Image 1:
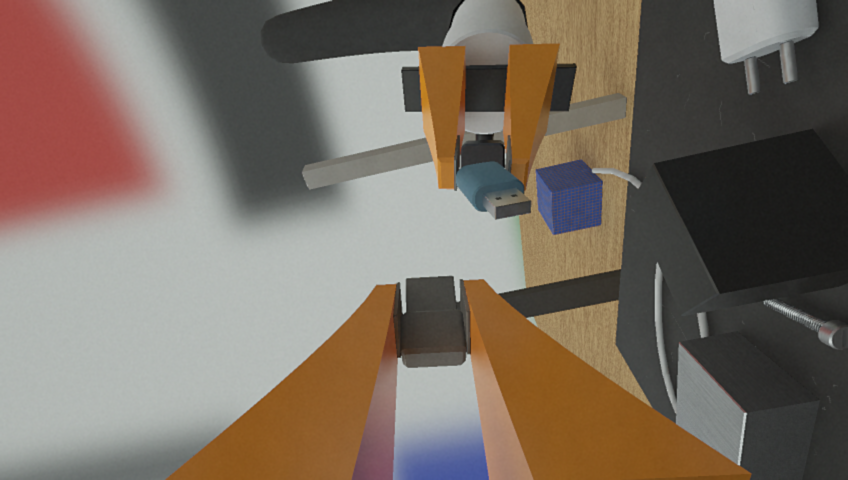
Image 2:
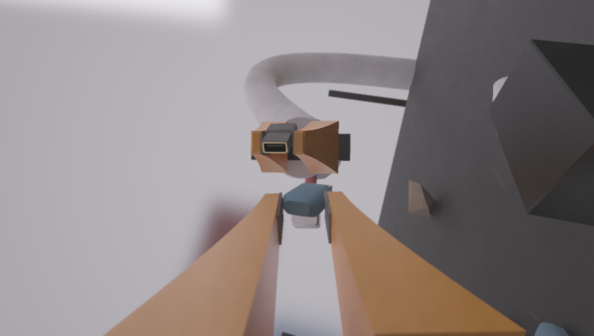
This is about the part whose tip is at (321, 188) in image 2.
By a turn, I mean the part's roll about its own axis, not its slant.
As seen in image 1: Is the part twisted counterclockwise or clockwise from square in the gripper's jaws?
Counterclockwise
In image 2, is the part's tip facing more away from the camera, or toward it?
Away
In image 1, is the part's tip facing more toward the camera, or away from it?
Toward
